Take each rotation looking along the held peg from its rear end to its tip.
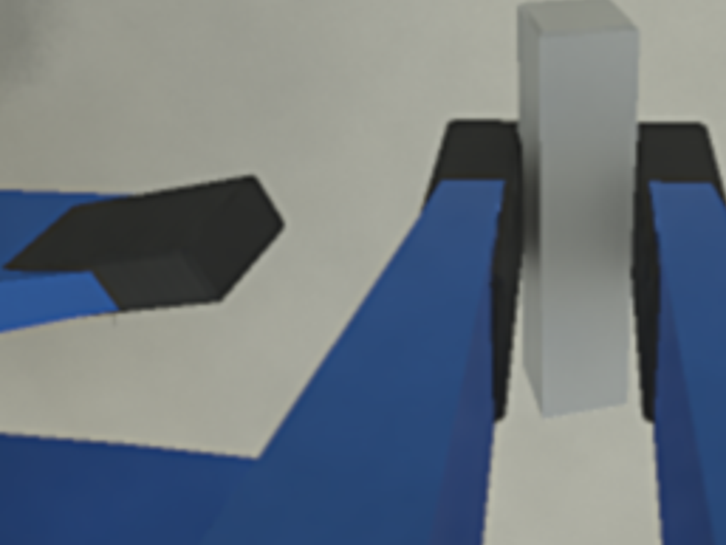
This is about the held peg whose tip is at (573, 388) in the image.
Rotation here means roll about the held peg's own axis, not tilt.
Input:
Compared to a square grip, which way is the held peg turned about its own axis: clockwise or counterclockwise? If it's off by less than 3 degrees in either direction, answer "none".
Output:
counterclockwise
